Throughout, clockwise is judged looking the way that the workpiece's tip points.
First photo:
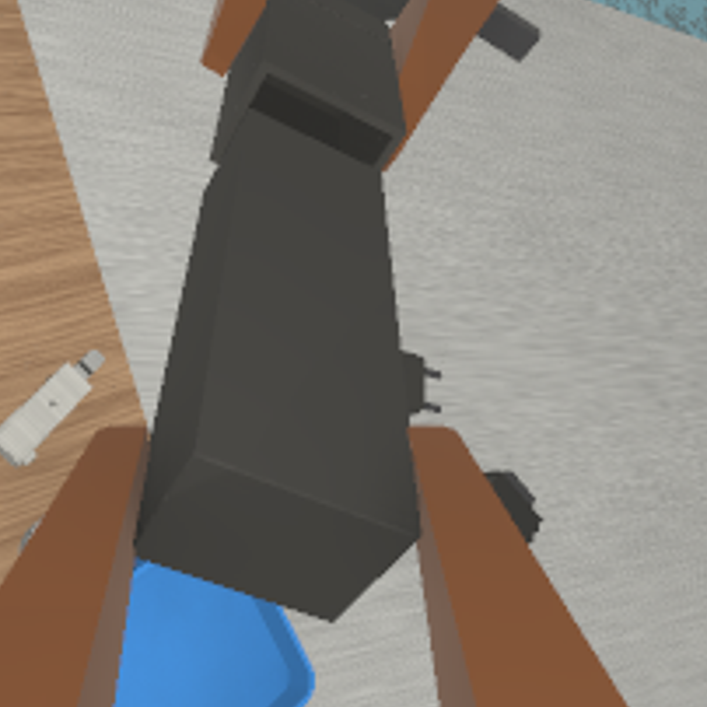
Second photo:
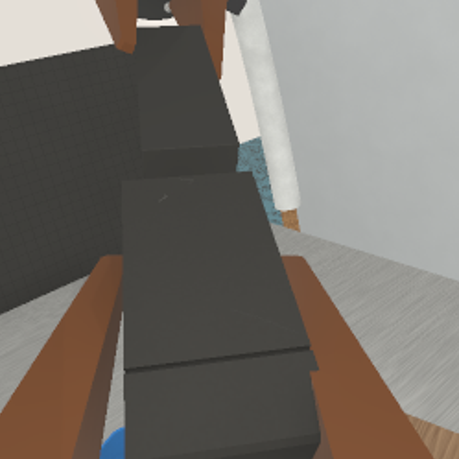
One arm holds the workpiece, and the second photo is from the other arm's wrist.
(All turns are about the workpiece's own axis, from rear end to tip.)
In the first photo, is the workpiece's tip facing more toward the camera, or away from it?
Away
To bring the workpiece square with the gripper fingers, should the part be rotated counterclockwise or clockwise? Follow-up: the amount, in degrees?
Counterclockwise, 27°
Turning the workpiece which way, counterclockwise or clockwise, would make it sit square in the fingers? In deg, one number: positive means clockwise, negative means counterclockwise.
-27
